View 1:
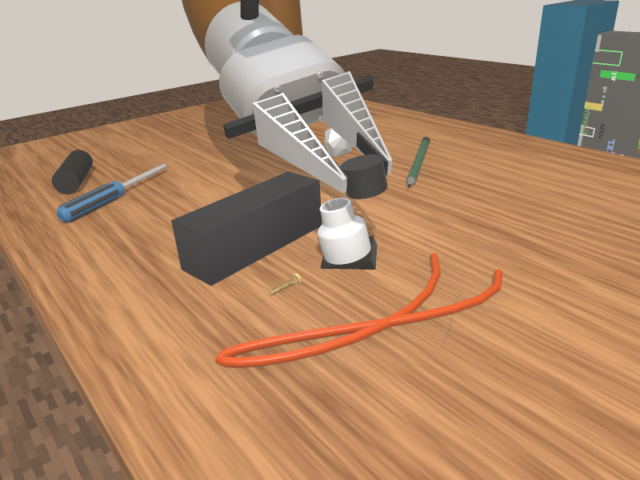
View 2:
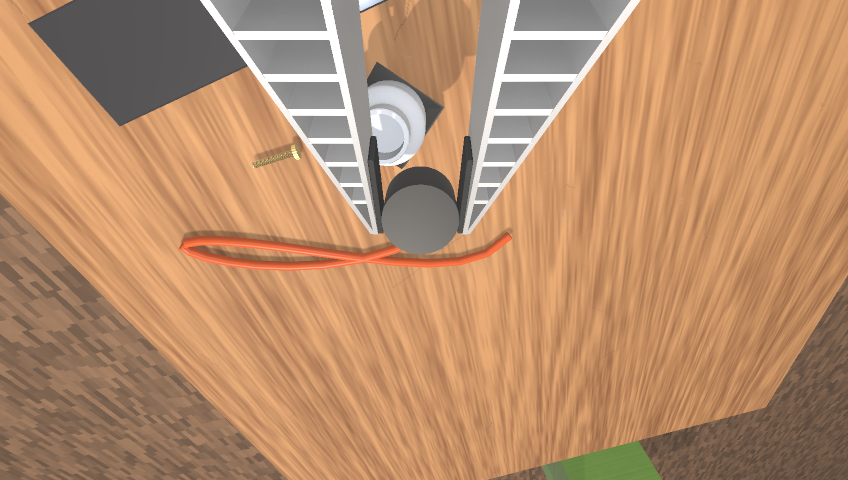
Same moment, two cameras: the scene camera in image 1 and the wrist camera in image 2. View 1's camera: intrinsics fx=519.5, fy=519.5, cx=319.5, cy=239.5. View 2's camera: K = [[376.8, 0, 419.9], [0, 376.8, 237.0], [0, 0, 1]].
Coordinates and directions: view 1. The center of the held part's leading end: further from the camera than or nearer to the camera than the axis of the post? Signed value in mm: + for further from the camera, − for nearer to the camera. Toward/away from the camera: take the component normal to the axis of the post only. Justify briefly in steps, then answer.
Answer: View 1: leading end at x=367, y=190, post at x=335, y=204
View 2: leading end at x=420, y=199, post at x=381, y=137
Let g be the gap along the axis, d the offset away from view 1's camera, and s the offset to the right in view 1
s ≈ 22.8 mm
In view 1 it looks 3.7 mm out along the axis: 0.92 g + 0.38 d - 0.01 s = 3.7
In view 2 it looks 14.2 mm out along the axis: 0.26 g - 0.96 d - 0.06 s = 14.2
Solving: g = 9.9 mm, d = -13.5 mm
=> -13.5
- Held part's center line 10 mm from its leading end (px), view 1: x=364, y=175
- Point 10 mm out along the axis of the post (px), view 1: x=331, y=191
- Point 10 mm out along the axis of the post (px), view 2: x=378, y=144
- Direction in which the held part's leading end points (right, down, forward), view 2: [0.00, -0.49, 0.87]
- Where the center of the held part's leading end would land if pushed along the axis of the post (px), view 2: x=420, y=190
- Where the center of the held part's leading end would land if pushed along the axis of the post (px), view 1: x=370, y=203
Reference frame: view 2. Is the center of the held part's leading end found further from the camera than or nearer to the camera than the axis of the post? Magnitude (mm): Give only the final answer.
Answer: Further, 17.6 mm
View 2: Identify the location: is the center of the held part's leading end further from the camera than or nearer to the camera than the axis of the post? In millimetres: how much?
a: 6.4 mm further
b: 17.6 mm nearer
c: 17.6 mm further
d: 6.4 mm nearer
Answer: c
